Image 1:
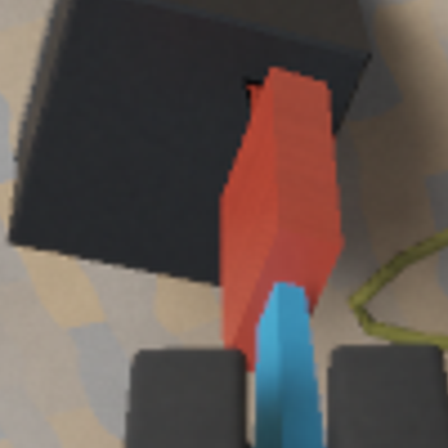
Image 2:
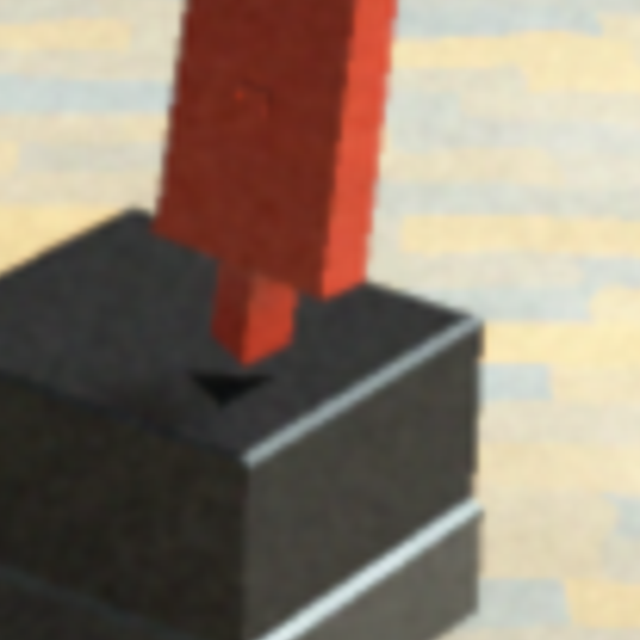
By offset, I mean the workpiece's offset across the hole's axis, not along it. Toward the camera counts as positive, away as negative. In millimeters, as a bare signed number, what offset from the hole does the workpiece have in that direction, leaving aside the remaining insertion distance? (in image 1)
1.6
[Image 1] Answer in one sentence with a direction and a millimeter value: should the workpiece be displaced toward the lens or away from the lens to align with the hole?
It should be displaced 1.6 mm away from the lens.
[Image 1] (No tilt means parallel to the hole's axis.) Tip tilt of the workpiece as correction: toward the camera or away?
As correction, the tip should be tilted 5° toward the camera.
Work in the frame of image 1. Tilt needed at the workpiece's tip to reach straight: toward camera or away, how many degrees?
Toward, 5°
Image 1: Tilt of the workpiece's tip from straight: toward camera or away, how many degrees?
Away, 5°
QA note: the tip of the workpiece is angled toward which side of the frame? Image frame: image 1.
Right
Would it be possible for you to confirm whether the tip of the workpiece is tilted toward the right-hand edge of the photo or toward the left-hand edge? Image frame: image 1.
It is tilted toward the right-hand edge.
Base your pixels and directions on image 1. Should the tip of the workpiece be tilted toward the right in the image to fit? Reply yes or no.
no
